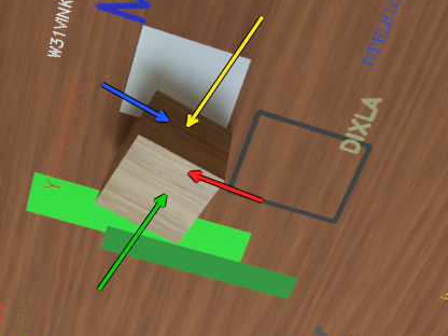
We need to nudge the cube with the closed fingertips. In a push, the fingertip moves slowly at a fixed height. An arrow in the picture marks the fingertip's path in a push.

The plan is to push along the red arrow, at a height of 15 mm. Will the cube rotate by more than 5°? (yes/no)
no
